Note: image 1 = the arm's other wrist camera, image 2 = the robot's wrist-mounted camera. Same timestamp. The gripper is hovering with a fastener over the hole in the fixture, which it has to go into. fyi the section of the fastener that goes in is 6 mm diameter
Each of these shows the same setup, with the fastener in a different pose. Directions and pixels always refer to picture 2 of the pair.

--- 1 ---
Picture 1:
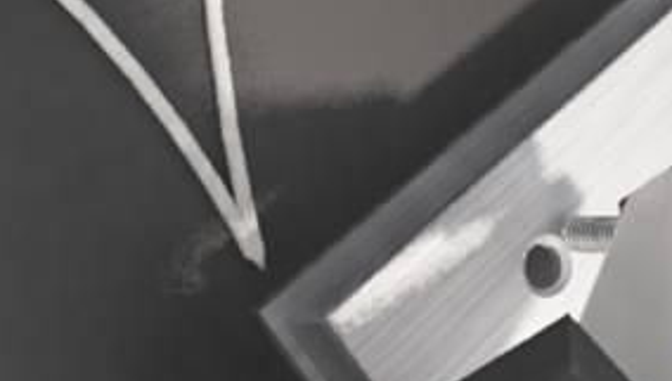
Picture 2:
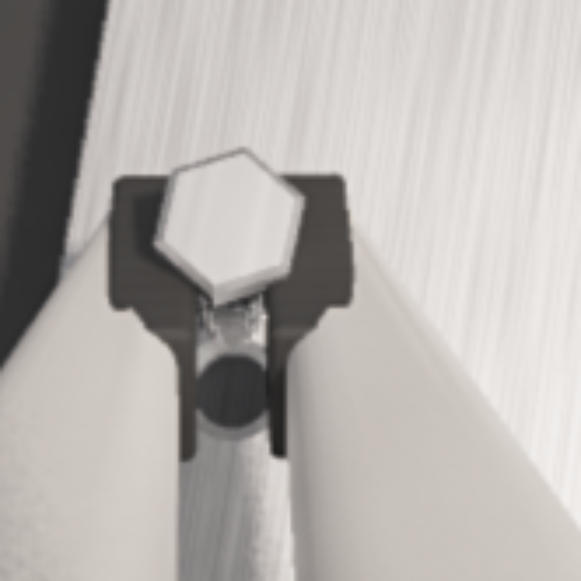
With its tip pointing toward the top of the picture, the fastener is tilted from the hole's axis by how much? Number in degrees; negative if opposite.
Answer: -0.2
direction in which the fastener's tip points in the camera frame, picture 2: [0.01, 0.18, 0.98]

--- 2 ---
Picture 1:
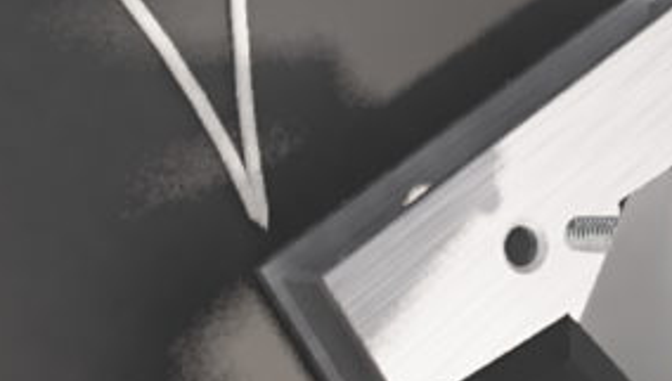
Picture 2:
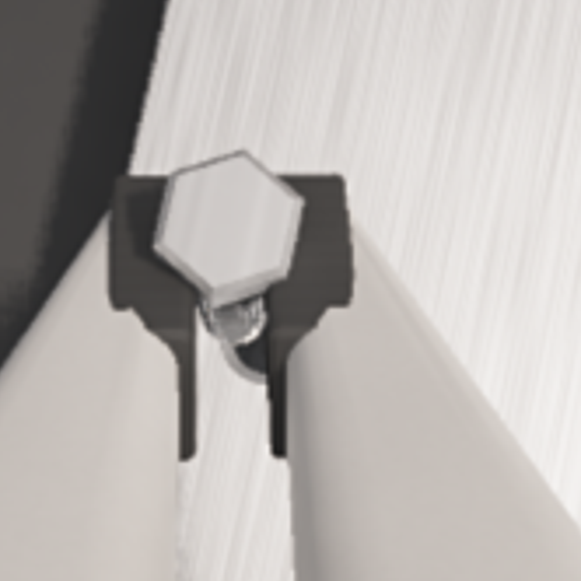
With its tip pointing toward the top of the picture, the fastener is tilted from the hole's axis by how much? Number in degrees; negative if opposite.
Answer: -1.0
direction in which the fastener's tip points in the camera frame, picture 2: [0.01, 0.17, 0.99]
